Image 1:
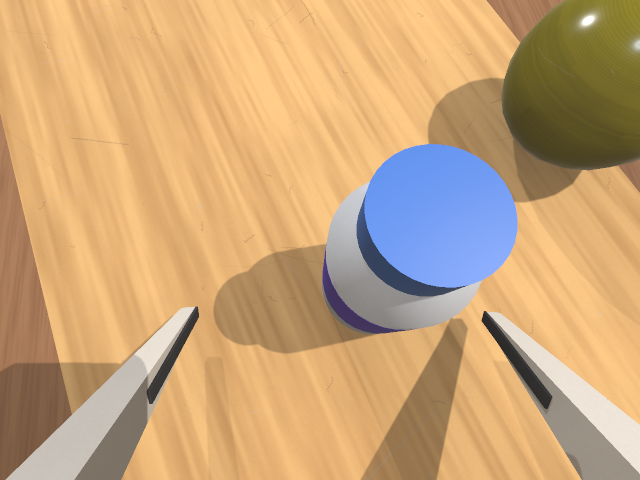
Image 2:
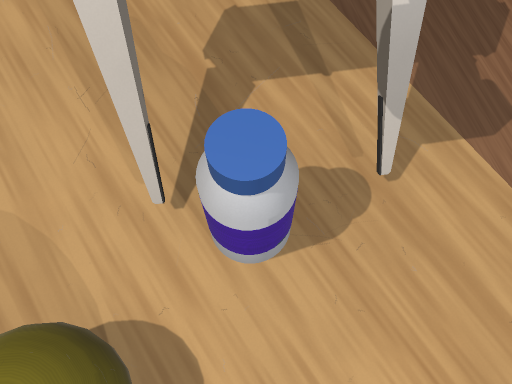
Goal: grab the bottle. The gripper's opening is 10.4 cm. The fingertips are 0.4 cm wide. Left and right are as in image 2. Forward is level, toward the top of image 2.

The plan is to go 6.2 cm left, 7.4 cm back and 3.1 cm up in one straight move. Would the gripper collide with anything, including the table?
Yes
